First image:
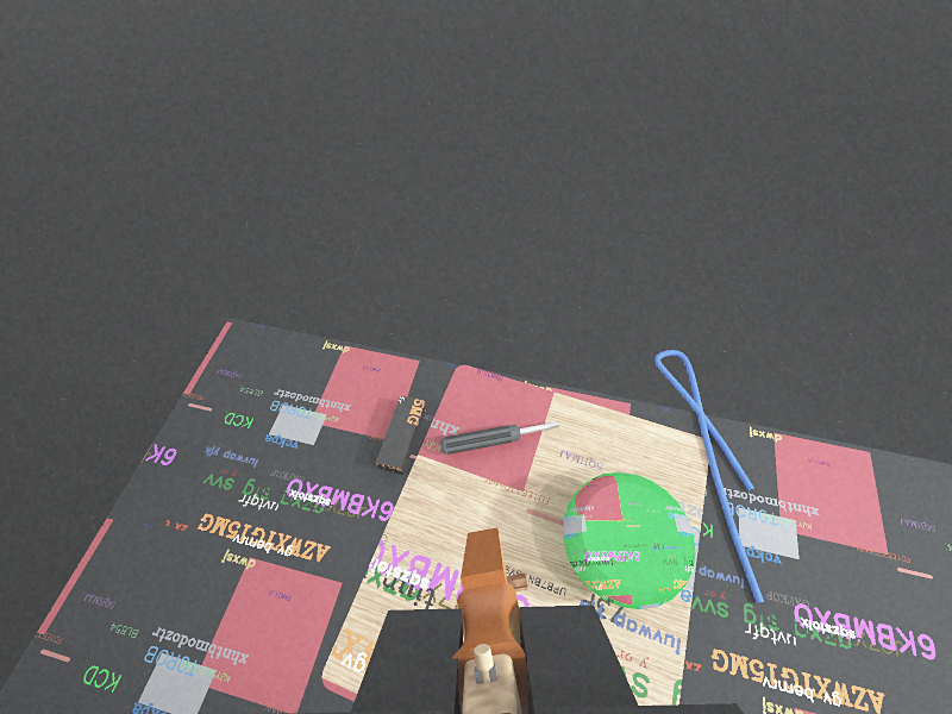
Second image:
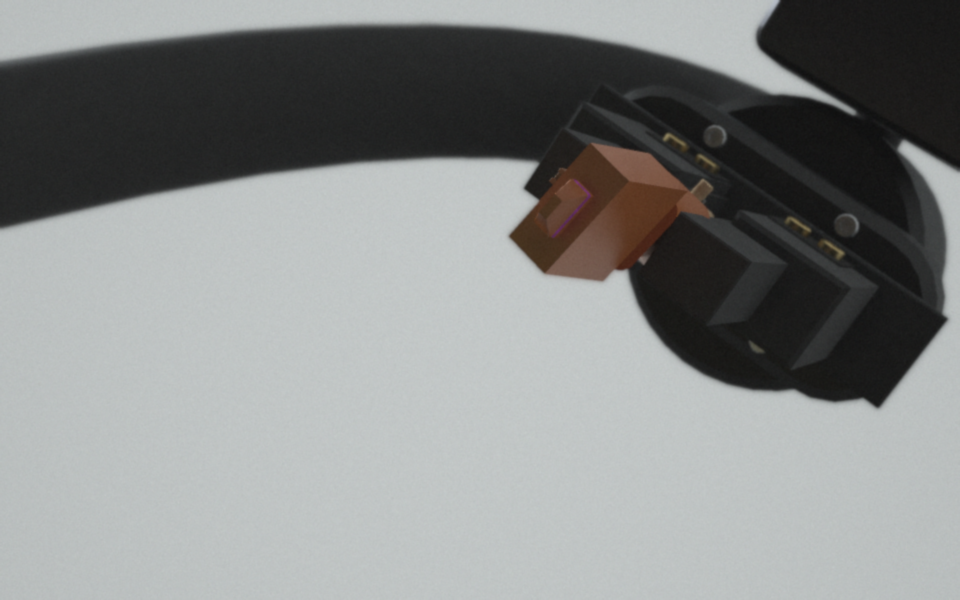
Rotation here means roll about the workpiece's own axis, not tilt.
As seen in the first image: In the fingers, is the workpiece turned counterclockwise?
yes

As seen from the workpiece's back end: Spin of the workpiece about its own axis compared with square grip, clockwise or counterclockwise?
counterclockwise
